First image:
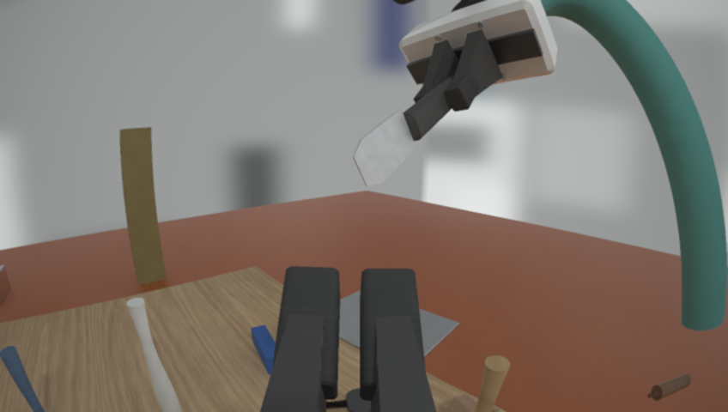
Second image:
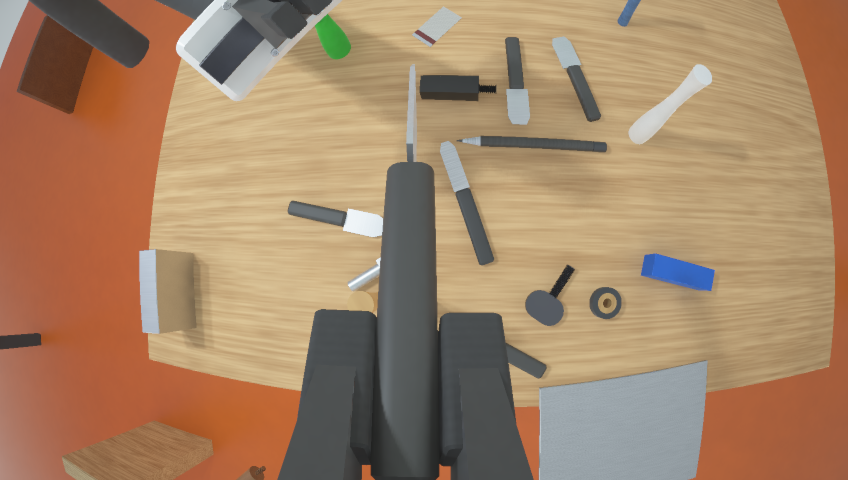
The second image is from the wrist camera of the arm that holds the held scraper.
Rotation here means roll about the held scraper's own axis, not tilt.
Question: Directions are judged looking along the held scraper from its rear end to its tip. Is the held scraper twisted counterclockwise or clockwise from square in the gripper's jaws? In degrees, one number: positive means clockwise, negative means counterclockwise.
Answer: -3

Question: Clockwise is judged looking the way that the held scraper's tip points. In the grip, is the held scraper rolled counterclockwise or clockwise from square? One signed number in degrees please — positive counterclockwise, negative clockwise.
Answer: 3

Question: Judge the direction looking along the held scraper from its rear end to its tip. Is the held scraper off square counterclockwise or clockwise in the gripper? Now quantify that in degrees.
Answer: counterclockwise, 3 deg

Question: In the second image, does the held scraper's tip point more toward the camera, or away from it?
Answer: away
